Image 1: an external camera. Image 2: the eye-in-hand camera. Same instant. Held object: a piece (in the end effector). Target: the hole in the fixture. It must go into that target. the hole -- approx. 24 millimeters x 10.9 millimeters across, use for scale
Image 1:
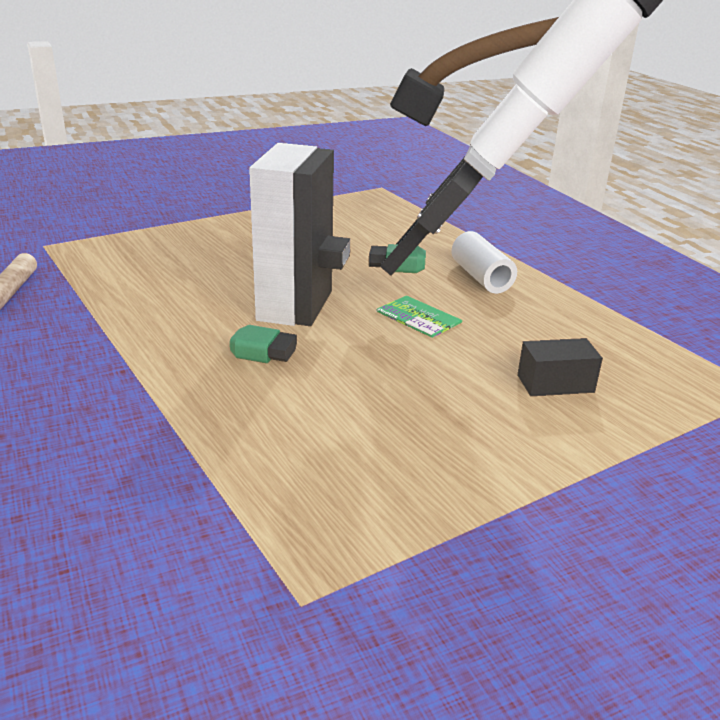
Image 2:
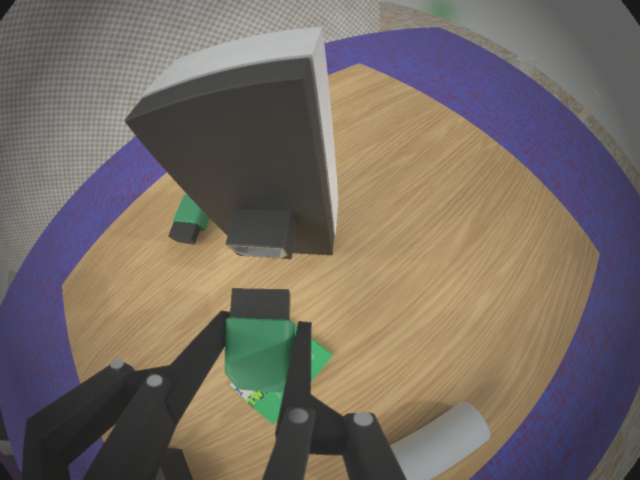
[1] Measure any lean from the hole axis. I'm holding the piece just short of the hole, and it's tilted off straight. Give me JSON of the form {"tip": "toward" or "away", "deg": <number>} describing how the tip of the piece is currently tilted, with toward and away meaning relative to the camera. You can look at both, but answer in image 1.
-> {"tip": "toward", "deg": 6}

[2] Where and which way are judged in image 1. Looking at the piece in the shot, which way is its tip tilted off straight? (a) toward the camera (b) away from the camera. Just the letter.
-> a

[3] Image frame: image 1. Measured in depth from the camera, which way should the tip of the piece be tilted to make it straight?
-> Away from the camera

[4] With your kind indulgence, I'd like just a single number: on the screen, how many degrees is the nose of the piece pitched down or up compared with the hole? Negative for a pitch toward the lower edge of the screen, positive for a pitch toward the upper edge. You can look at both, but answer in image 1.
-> -3°

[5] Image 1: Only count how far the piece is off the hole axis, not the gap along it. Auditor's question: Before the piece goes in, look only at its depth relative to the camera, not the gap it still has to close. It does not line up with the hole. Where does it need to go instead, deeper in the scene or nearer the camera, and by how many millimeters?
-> Nearer the camera, 4.5 mm

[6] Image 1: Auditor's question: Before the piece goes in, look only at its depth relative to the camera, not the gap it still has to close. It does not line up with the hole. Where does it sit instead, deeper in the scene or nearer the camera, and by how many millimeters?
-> Deeper in the scene, 4.5 mm

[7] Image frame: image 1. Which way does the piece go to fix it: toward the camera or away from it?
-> Toward the camera, 4.5 mm.
